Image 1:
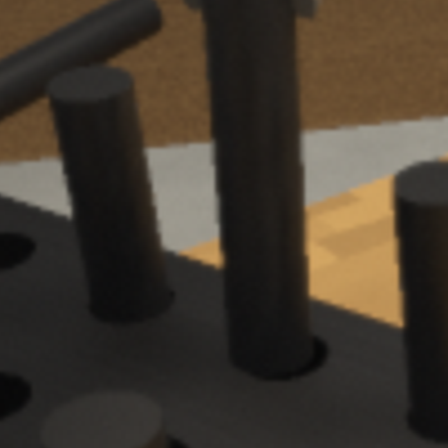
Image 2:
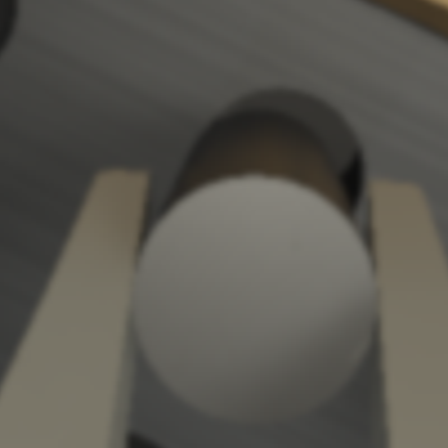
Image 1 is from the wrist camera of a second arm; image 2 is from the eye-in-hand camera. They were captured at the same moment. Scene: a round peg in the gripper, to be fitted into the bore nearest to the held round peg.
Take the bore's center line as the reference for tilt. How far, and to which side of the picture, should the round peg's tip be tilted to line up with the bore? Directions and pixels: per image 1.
4° to the right

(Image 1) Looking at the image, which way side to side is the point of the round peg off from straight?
Left

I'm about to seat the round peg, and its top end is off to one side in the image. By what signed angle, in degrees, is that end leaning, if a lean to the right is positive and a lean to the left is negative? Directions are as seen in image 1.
4°

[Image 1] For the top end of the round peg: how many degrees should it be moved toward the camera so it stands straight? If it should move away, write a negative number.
+4°

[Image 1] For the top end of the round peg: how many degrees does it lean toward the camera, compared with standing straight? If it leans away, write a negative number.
-4°

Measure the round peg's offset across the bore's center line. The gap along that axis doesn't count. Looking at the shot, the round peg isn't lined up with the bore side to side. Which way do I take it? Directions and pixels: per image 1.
Right

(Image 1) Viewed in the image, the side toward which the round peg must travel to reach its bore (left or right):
Right

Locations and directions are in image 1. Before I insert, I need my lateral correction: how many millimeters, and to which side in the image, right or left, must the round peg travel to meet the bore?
2.0 mm, right
